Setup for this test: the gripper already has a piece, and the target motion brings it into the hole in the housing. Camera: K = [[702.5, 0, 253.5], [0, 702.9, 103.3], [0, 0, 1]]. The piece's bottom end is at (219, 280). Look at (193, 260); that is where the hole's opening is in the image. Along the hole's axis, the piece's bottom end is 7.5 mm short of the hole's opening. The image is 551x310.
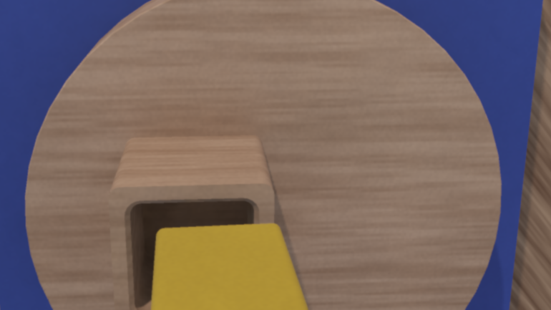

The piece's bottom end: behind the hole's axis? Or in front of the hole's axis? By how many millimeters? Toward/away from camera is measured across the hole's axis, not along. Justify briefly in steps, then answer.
Tip at (219, 280), hole at (193, 260)
Gap along the axis ≈ 7.5 mm
Pushed straight in, it lands at (218, 257)
Its miss has a component of 3.0 px toward the viewer
Scale that way ≈ 5.44 px/mm
Offset = 3.0 / 5.44 = 0.6 mm
So: in front, 0.6 mm
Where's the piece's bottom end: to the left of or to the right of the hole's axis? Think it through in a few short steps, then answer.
Tip at (219, 280), hole at (193, 260)
Gap along the axis ≈ 7.5 mm
Pushed straight in, it lands at (218, 257)
Its miss has a component of 25.0 px to the right
Scale that way ≈ 6.02 px/mm
Offset = 25.0 / 6.02 = 4.2 mm
So: right
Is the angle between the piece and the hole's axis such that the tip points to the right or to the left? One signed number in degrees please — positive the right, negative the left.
-2
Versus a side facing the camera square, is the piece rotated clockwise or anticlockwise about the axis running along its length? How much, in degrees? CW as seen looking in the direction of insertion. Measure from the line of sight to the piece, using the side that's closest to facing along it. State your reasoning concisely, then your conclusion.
Across its tip, its midline runs from (163, 283) to (274, 277)
Square to the camera, that would run from (164, 287) to (274, 272)
So it's rolled about 5° clockwise
So: clockwise, 5°
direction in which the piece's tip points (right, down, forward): [-0.10, -0.23, 0.97]
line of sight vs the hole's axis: 28°
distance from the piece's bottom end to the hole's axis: 4.2 mm
